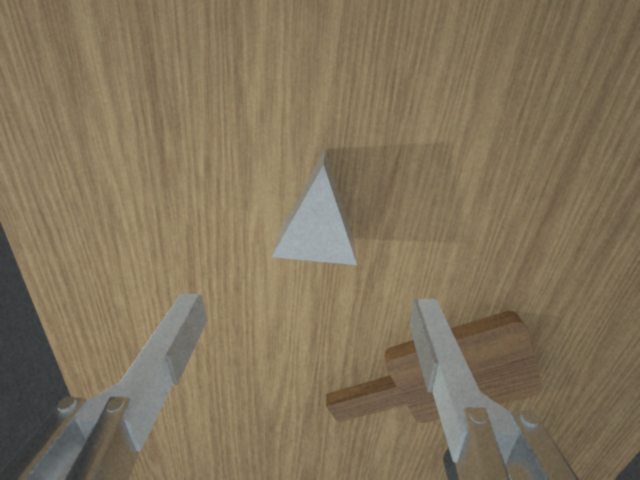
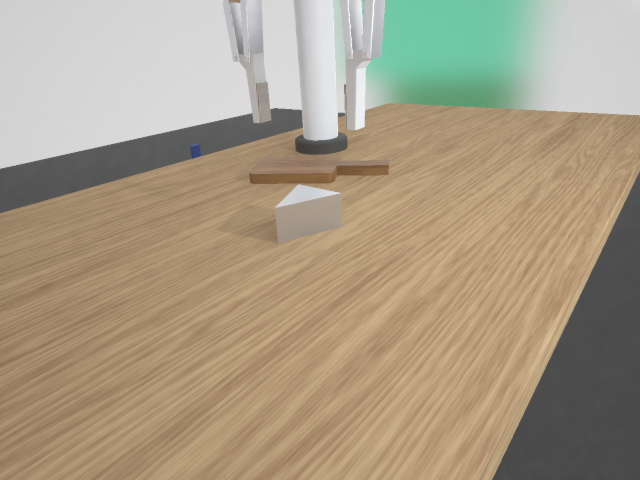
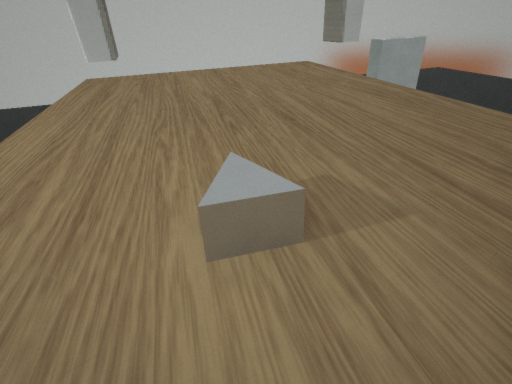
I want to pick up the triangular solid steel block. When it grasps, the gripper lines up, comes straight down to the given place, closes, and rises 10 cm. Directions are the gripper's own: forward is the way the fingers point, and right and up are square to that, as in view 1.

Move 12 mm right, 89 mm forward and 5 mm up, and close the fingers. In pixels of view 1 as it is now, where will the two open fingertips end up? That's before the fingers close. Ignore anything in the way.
(263, 217) and (404, 219)

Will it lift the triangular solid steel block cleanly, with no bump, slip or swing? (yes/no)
yes

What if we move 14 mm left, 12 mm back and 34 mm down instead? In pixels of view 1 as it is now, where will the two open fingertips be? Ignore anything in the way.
(178, 378) and (376, 384)

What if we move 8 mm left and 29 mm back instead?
(159, 356) and (404, 362)

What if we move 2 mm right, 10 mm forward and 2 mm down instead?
(217, 296) and (411, 301)

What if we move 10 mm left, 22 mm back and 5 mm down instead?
(166, 351) and (396, 357)

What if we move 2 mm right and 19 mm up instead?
(203, 274) and (422, 278)

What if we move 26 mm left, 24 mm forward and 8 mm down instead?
(174, 289) and (351, 293)

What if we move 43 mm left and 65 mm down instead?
(146, 398) and (317, 403)

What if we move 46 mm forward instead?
(230, 256) and (395, 259)
